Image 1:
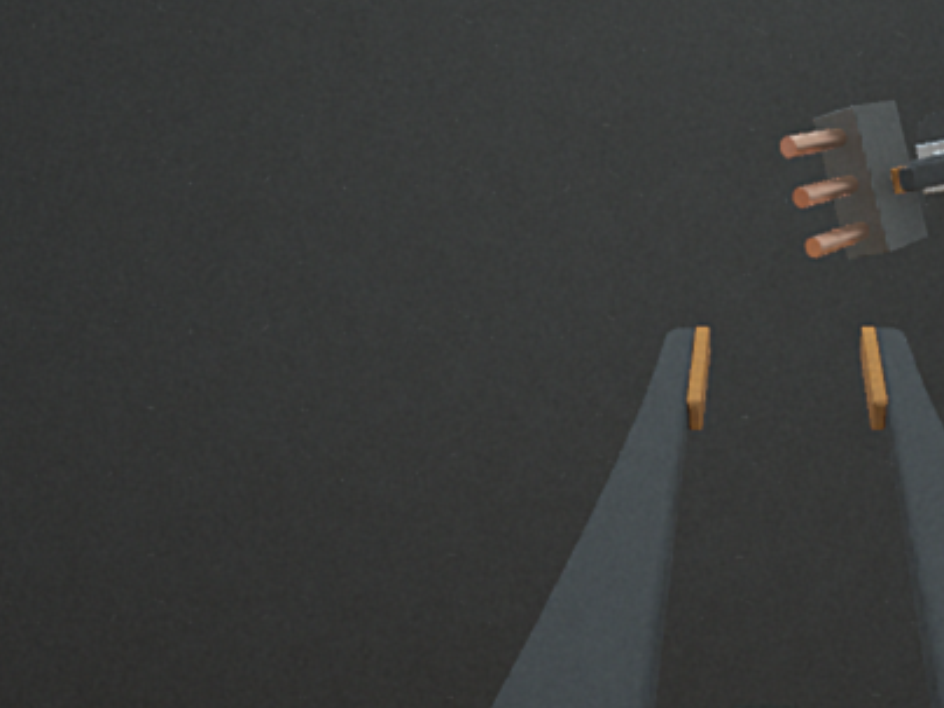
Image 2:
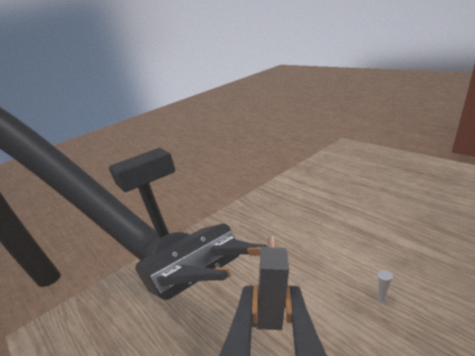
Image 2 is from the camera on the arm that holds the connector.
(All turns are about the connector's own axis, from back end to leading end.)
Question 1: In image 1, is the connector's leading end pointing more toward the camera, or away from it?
Toward
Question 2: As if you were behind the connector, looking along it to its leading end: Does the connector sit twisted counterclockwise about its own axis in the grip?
No
